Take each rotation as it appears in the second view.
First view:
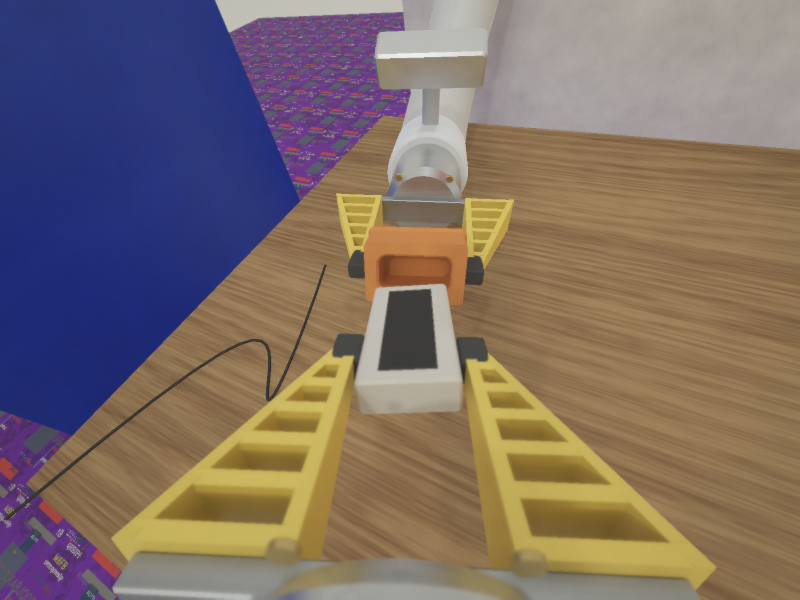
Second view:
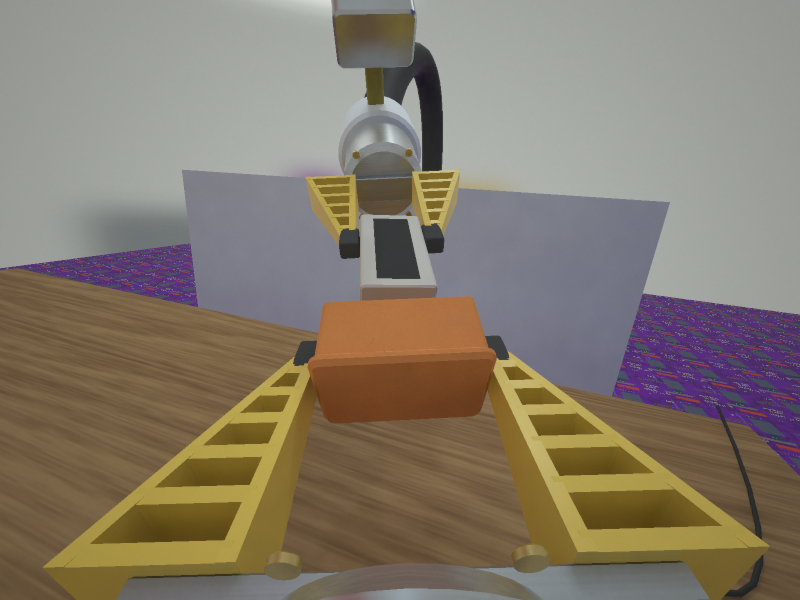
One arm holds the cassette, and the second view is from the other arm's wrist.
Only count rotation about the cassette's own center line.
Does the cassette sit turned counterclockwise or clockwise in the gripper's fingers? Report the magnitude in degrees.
clockwise, 5 deg
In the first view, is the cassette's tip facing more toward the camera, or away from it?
away
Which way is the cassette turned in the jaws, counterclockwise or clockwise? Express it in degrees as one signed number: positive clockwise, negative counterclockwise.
+5
